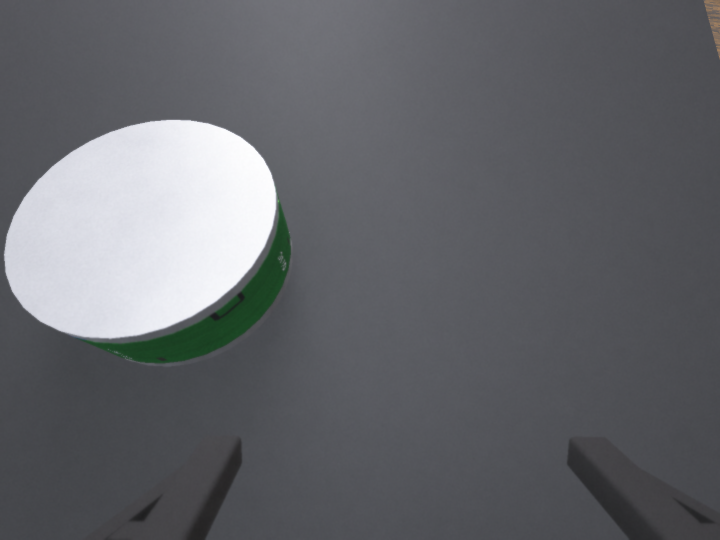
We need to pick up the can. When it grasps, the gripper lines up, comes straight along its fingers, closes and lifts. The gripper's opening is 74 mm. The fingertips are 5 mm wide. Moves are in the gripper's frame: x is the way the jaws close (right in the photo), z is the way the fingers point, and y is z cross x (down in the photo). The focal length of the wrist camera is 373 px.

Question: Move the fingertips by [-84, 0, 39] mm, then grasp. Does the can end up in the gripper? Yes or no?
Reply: No

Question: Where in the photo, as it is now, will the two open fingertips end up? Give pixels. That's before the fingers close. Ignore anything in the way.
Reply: [27, 377] and [248, 377]

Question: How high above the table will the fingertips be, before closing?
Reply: 8 mm

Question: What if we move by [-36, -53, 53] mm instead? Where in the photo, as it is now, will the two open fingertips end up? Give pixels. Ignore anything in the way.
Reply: [179, 215] and [391, 216]

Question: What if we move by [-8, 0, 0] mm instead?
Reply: [206, 448] and [529, 449]

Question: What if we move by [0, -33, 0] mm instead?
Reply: [235, 306] and [579, 307]

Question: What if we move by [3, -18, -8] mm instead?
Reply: [242, 392] and [611, 393]

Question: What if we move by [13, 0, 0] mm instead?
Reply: [297, 450] and [621, 451]

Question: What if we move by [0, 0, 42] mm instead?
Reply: [281, 373] and [498, 373]

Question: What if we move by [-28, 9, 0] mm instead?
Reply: [123, 483] and [443, 484]
